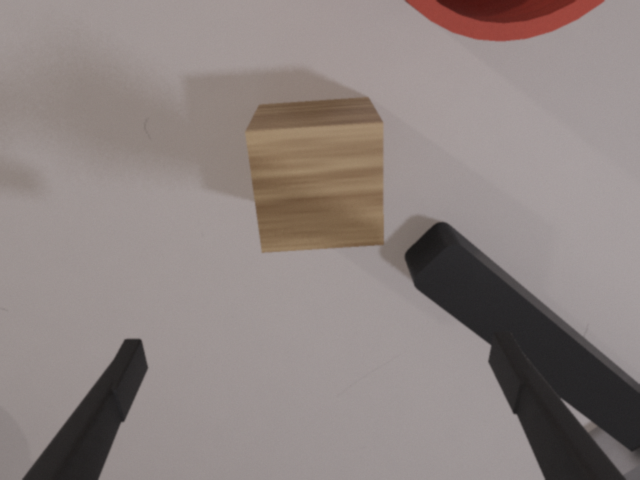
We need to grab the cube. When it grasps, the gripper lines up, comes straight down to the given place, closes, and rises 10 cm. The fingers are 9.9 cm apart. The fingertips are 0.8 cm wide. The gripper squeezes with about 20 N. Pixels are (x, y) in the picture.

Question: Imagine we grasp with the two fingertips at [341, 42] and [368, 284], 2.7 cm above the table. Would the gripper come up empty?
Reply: No
